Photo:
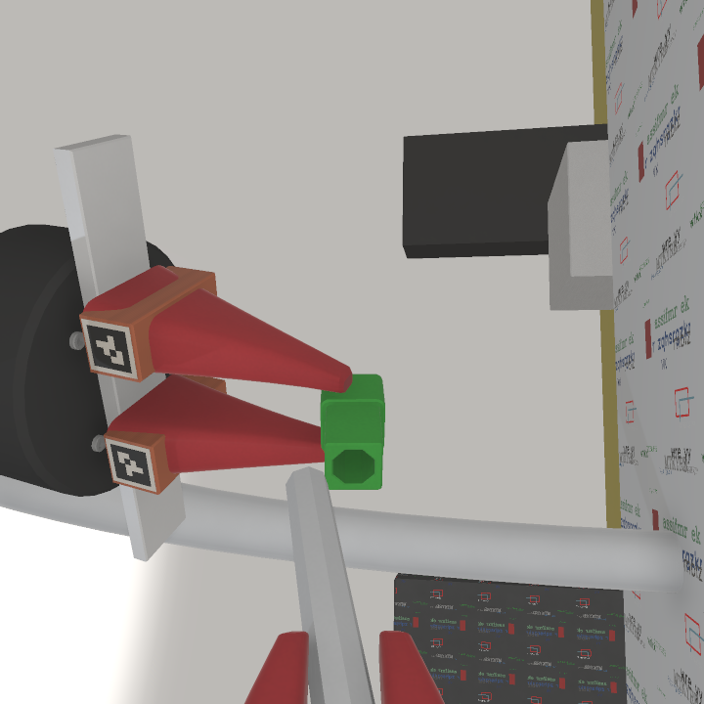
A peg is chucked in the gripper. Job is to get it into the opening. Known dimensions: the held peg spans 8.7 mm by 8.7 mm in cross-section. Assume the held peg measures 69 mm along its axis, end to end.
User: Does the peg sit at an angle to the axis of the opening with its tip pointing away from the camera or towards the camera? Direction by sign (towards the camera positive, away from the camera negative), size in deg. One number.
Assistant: -4
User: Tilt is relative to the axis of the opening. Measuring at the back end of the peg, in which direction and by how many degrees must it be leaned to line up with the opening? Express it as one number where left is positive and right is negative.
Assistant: +8°
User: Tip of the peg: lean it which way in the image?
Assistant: Right
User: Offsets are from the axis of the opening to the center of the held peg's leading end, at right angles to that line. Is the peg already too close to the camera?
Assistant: Yes
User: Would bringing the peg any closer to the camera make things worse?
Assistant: Yes
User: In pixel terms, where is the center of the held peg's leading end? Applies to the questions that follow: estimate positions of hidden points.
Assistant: [306, 482]
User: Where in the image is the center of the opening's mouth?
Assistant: [353, 467]
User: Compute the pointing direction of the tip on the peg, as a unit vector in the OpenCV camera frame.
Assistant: [-0.16, -0.40, 0.90]
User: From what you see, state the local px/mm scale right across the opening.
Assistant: 4.2
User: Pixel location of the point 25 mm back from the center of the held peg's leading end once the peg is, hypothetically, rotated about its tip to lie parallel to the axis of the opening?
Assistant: [299, 566]
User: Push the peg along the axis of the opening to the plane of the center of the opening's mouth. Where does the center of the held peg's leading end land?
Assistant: [308, 454]
